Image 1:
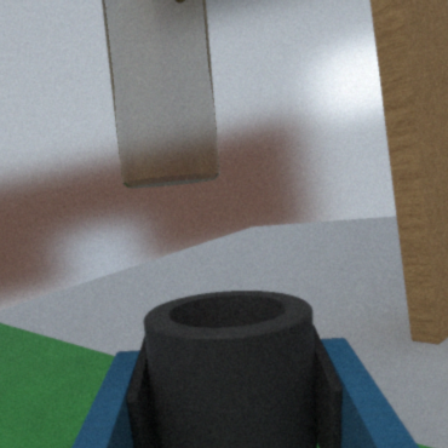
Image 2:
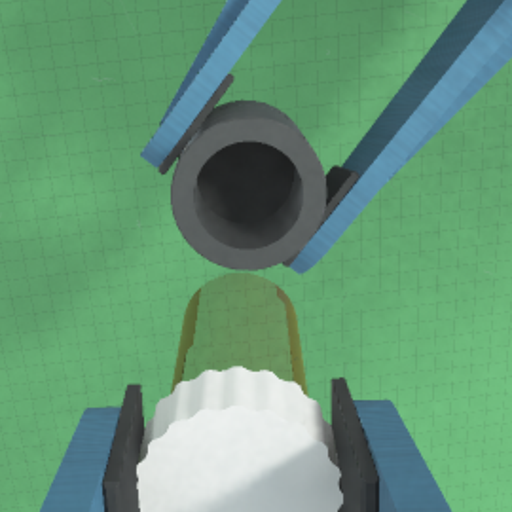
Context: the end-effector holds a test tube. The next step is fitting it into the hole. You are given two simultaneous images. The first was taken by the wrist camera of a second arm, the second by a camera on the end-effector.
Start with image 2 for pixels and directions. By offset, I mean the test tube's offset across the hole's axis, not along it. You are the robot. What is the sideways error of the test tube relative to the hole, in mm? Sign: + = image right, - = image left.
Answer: -3.9 mm

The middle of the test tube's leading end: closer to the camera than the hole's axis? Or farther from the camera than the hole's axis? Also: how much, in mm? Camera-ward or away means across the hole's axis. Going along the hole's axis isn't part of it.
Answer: farther, 18.4 mm

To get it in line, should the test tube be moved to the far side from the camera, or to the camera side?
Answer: To the camera side, 18.4 mm.

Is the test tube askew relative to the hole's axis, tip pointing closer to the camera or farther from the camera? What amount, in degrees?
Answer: closer, 3.1°

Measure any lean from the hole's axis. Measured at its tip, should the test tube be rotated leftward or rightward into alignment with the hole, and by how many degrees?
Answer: Leftward, 1.9°
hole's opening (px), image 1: (226, 309)
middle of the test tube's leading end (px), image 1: (171, 183)
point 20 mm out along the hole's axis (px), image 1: (219, 205)
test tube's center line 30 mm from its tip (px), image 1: (157, 35)
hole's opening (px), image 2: (248, 196)
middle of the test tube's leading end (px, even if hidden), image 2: (240, 323)
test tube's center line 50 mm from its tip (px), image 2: (237, 484)
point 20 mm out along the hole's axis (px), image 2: (251, 219)
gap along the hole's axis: 24.4 mm
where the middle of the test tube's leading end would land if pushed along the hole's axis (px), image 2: (237, 282)
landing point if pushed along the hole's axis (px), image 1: (181, 293)

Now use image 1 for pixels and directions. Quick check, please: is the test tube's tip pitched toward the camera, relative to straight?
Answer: Yes

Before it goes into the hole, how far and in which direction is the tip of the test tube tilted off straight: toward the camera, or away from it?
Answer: 3.6° toward the camera

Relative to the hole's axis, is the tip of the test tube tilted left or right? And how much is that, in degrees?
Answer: right, 0.6°

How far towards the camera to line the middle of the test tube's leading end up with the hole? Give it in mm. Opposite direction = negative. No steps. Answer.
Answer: 16.5

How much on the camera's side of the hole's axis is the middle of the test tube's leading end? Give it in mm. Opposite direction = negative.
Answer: -16.5
